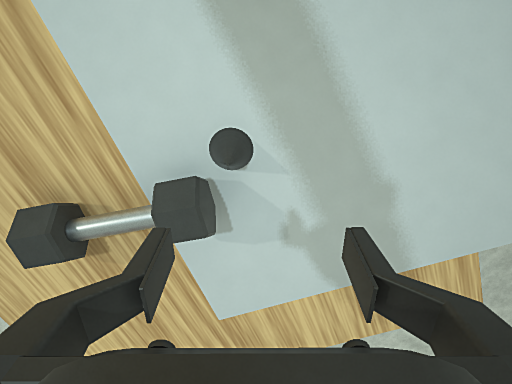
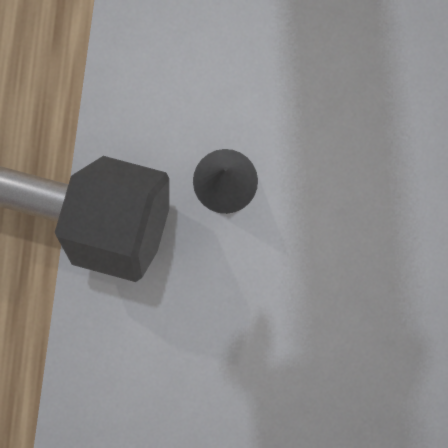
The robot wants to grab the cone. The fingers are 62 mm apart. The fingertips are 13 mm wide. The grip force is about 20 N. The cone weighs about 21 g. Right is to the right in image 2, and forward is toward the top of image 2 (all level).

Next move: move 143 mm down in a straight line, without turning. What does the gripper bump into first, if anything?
Nothing
